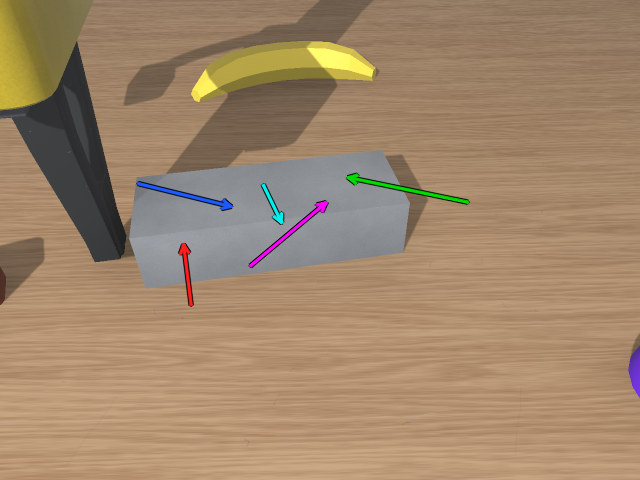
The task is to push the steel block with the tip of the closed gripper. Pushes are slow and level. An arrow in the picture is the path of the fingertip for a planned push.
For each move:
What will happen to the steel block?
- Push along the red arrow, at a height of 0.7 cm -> It slides, and turns clockwise by about 25° (seen from above).
